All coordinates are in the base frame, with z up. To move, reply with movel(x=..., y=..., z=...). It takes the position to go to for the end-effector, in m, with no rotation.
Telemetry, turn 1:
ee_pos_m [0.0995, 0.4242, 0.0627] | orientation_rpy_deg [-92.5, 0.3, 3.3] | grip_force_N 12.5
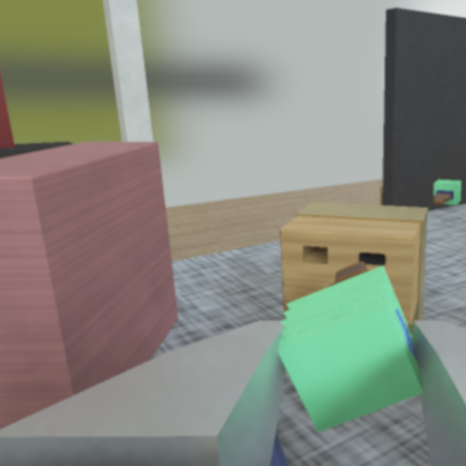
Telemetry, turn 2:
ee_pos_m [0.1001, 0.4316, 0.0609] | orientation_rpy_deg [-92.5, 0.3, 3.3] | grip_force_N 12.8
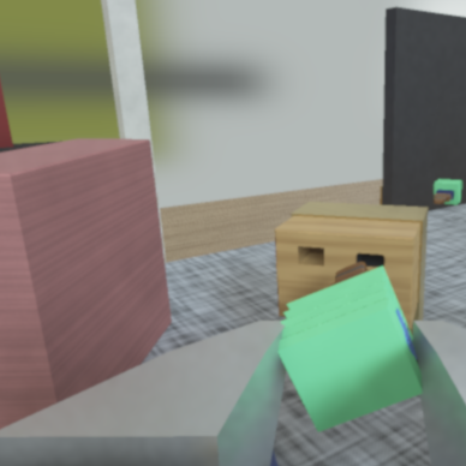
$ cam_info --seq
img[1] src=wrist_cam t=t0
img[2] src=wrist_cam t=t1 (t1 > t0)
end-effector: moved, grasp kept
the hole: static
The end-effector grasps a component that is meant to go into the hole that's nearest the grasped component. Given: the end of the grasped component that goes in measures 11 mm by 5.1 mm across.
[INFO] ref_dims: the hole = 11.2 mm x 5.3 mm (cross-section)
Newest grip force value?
12.8 N
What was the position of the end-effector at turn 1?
[0.0995, 0.4242, 0.0627]
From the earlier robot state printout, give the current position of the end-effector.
[0.1001, 0.4316, 0.0609]
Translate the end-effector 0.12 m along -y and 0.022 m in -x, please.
movel(x=0.0781, y=0.3116, z=0.0609)
